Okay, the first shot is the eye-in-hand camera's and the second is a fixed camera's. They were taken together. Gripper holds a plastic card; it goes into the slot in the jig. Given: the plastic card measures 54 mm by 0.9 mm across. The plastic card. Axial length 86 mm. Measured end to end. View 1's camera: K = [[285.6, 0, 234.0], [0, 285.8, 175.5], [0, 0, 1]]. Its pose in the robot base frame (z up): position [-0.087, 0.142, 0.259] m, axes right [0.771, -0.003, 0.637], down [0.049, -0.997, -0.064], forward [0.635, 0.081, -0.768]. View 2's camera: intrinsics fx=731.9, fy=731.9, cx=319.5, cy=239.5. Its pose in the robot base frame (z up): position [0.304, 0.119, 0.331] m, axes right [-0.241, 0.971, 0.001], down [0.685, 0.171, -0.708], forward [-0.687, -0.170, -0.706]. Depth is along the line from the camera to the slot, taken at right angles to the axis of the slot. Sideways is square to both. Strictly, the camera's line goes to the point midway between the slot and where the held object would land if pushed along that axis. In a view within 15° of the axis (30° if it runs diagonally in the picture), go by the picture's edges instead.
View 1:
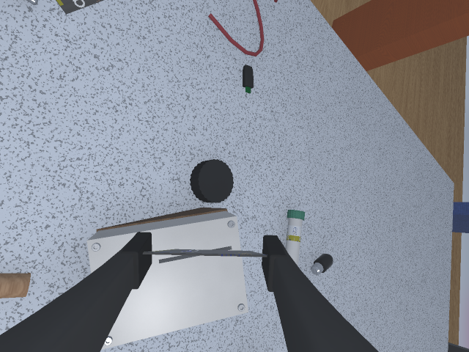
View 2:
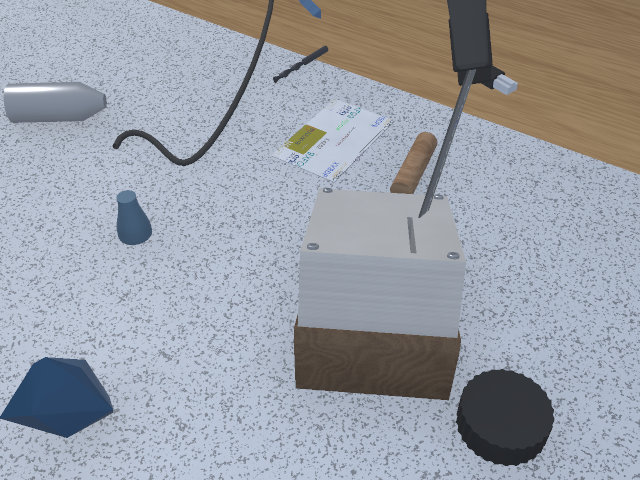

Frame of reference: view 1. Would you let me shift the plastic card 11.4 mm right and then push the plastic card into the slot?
Not yet. That move goes the wrong way. Swing the plastic card's back end 4 degrees right and 17 degrees to the far side, pivoting on its tip. Twist it 10 degrees counterclockwise, as seen from its back end. Shift the plastic card 11.4 mm left. Then guide it straight in.
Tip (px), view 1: (212, 250)
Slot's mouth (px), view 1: (196, 254)
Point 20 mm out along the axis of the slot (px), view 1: (200, 261)
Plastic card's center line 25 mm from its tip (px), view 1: (211, 251)
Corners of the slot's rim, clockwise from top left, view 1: (158, 259), (231, 245), (231, 249), (159, 263)
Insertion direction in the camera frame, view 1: [-0.25, 0.01, 0.97]
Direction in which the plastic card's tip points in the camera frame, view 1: [-0.04, 0.23, 0.97]
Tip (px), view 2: (423, 213)
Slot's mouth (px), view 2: (411, 233)
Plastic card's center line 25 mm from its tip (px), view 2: (440, 165)
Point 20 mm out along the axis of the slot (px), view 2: (414, 196)
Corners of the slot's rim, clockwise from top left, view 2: (407, 217), (412, 217), (416, 253), (410, 253)
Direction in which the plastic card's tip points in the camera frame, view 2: [-0.29, 0.94, 0.17]
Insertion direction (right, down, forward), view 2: [-0.04, 0.94, 0.34]
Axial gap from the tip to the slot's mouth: 14.5 mm
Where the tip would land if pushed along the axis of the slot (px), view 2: (421, 241)
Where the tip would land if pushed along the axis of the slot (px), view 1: (209, 246)
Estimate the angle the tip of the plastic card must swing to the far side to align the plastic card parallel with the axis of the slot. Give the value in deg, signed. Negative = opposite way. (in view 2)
+12
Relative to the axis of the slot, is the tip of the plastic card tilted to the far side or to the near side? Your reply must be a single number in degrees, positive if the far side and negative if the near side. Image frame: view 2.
-12
